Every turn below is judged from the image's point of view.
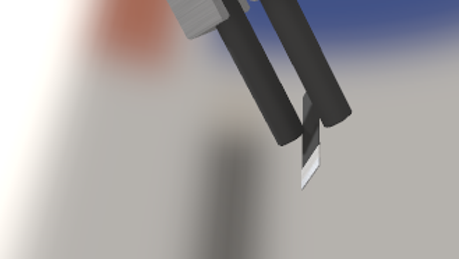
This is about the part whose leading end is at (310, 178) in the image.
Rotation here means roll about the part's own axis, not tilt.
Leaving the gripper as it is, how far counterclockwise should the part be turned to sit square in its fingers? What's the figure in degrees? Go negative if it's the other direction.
-31.1
